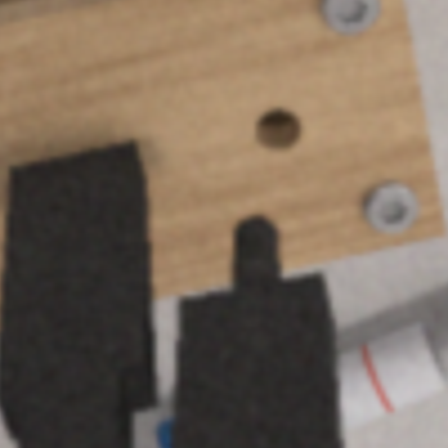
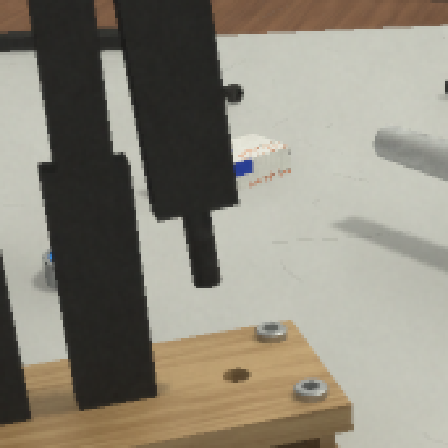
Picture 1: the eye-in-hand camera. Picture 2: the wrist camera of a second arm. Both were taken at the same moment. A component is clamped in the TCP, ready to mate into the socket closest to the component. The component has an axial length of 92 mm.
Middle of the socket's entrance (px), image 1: (278,129)
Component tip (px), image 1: (256,235)
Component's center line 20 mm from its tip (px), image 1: (257,350)
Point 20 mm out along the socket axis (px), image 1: (295,226)
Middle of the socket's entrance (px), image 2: (236,375)
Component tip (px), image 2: (207,283)
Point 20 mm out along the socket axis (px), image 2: (228,269)
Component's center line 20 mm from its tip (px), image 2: (188,166)
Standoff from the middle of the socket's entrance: 19 mm
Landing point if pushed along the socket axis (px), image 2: (216,381)
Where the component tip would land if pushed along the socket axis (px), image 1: (243,145)
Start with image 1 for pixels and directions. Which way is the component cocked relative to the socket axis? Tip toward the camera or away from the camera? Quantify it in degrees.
Away, 1 degree
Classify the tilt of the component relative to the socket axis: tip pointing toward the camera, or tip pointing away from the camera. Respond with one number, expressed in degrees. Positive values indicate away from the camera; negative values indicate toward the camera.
1
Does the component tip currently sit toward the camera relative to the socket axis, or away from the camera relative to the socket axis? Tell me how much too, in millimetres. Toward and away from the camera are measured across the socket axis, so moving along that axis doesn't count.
Away, 1 mm
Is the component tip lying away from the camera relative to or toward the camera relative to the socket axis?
Away
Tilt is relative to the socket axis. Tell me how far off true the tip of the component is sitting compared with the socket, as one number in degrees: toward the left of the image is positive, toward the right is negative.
-4°
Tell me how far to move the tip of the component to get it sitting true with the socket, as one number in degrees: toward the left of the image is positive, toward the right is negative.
4°
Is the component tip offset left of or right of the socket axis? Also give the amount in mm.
Left, 4 mm
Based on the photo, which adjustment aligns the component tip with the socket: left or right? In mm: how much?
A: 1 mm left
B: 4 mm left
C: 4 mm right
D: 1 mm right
C
